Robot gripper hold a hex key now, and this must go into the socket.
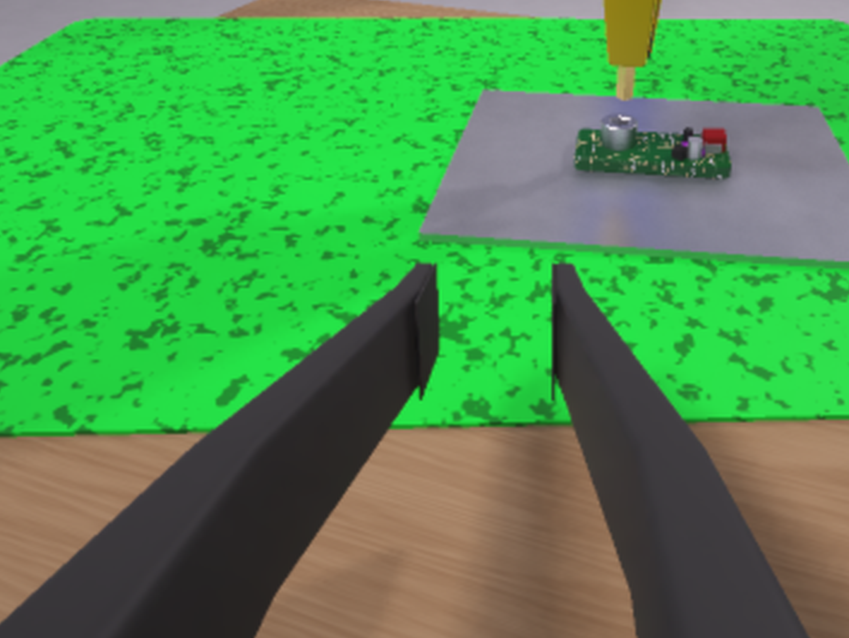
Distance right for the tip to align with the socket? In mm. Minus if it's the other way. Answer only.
-1
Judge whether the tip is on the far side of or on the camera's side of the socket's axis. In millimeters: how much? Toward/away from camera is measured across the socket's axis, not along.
Unclear from this view: somewhere between 8 mm to the camera's side and 3 mm to the far side. I'd look again from closer, or from another side.
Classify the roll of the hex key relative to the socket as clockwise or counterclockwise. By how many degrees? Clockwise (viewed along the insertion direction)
Can't tell exactly from this view: somewhere between 48° clockwise and 13° counterclockwise. A closer look or another angle would help.
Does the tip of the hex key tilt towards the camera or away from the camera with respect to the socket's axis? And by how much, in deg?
Unclear from this view: somewhere between 17° towards and 17° away. A closer look or another angle would help.
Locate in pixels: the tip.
(624, 96)
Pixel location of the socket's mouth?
(619, 120)
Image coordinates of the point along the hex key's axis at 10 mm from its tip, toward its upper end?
(626, 76)
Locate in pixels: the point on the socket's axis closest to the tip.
(621, 97)
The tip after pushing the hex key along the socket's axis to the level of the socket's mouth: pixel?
(622, 119)
